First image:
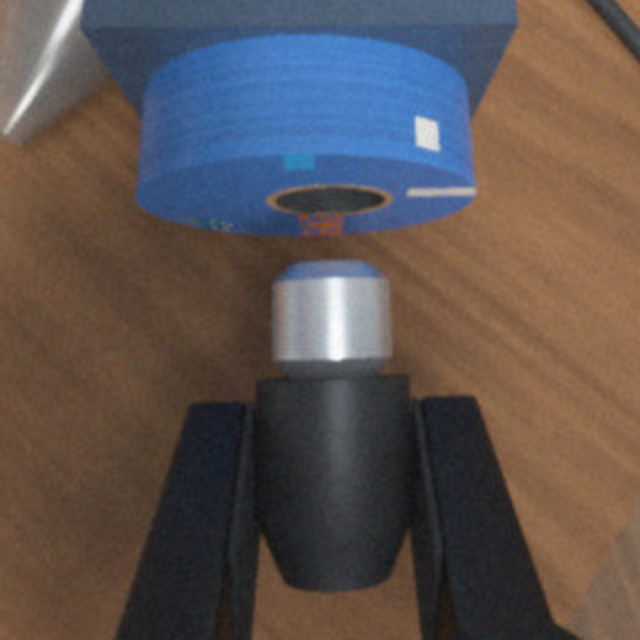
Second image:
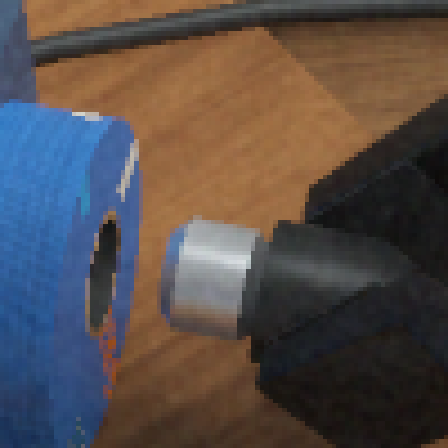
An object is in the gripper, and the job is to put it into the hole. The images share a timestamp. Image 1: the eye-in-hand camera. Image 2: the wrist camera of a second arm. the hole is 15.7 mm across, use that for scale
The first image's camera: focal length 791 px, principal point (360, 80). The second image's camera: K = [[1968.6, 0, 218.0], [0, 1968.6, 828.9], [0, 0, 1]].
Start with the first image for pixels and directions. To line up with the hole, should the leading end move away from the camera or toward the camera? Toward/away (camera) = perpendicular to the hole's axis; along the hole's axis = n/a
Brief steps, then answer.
The first image: leading end at (330, 265), hole at (330, 201)
The second image: leading end at (167, 270), hole at (103, 274)
Let g be the gap along the axis, d the offset away from the first image's camera, and s the offset to the right in the first image
s ≈ 0.0 mm
In the first image it looks 8.5 mm out along the axis: 0.97 g + 0.24 d = 8.5
In the second image it looks -2.1 mm across the axis (down is positive): 0.61 d - 0.79 s = -2.1
Solving: g = 9.6 mm, d = -3.4 mm
Answer: Away
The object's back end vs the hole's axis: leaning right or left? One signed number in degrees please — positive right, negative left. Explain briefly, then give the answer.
Leading end at (330, 265)
30 mm back along its center line: (335, 518)
If it were straight, that would be at (333, 521)
The difference has a component of 2.2 px right
At about 8.34 px/mm, that's 2.2 / 8.34 = 0.3 mm
Its back end leans asin(0.3 / 30) = 1° that way, so its leading end points left
Answer: 1
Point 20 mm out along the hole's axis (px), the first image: (331, 349)
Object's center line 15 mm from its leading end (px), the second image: (272, 292)
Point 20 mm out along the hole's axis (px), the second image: (240, 299)
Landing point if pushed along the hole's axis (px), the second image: (101, 258)
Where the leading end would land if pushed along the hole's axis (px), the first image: (329, 194)
